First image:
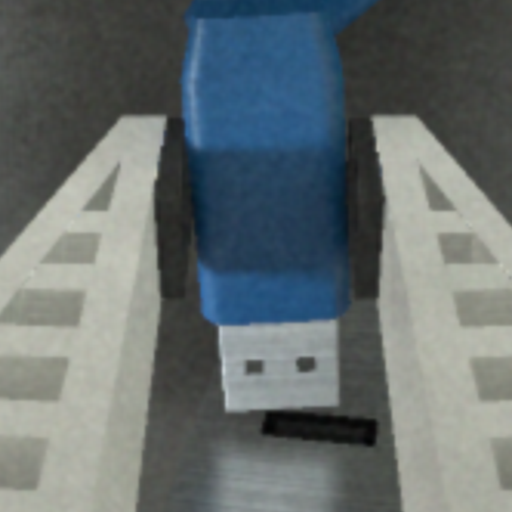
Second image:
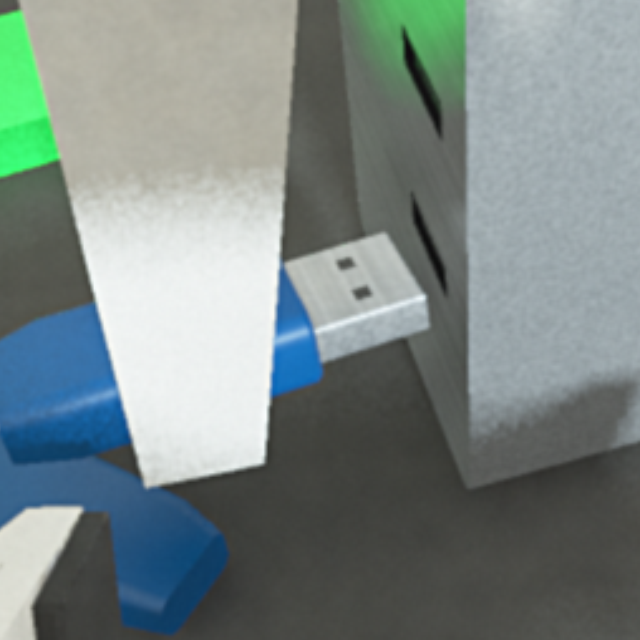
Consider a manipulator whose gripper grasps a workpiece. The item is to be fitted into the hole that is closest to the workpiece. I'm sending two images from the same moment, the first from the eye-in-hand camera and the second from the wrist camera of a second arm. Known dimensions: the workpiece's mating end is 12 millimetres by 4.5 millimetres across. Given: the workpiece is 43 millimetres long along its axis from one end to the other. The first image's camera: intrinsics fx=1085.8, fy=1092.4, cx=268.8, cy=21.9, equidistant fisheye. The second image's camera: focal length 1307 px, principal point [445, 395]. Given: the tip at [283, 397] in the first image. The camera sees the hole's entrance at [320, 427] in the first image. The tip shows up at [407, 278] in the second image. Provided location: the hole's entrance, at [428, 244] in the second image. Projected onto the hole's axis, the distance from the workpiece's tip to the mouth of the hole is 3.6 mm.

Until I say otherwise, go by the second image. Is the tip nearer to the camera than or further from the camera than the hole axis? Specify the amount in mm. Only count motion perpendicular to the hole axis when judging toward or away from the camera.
Nearer, 2.8 mm
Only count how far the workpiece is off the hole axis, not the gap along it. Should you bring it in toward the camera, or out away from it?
Out away from it
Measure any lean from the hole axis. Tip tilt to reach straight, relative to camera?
3° toward the camera.
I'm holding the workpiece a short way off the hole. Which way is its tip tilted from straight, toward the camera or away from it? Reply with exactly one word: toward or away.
away
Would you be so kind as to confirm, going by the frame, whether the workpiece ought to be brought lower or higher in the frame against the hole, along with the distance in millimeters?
Higher, 3.0 mm
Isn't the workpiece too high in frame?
No
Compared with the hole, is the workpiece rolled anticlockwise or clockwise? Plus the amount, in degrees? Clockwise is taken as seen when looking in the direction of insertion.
Anticlockwise, 9 degrees
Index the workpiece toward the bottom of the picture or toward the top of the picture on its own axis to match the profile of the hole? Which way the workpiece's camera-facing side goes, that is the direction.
Down
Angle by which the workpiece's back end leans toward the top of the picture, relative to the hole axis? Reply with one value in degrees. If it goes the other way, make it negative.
-3
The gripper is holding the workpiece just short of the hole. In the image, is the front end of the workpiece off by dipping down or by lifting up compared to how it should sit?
up
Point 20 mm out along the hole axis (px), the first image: [327, 268]
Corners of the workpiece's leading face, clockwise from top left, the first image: [227, 388], [338, 382], [340, 406], [226, 412]
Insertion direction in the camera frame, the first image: [-0.02, 0.96, 0.29]
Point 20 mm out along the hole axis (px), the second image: [246, 289]
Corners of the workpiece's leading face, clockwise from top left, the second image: [385, 230], [426, 295], [430, 329], [390, 263]
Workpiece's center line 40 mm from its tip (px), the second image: [27, 398]
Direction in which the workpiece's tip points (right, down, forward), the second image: [0.93, -0.31, 0.22]
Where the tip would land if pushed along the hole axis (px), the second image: [440, 270]
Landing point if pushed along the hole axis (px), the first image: [282, 424]
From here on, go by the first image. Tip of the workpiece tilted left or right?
Right
